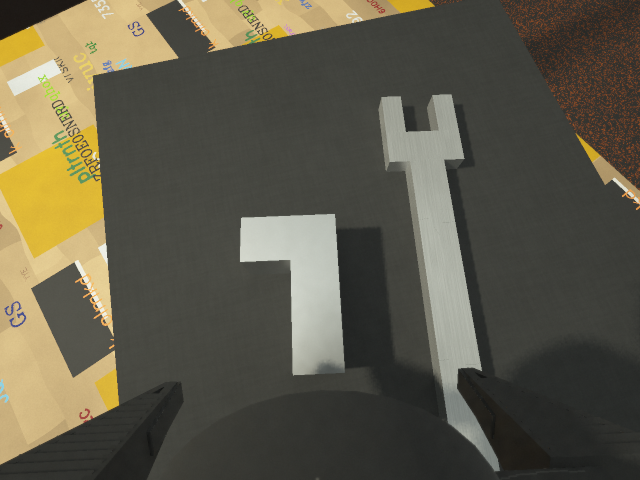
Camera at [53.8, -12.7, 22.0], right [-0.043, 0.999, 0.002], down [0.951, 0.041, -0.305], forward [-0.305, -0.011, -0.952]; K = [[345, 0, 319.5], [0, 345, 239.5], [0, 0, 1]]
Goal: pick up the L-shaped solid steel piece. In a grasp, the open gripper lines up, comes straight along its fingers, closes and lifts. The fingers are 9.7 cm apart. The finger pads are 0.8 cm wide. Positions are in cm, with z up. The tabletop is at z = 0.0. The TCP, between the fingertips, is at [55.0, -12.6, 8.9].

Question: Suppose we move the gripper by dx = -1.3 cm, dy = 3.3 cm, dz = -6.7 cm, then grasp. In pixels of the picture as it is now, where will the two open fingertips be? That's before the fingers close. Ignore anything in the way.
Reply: [293, 355] and [469, 347]

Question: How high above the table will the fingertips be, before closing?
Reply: 2.2 cm

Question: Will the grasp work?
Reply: No
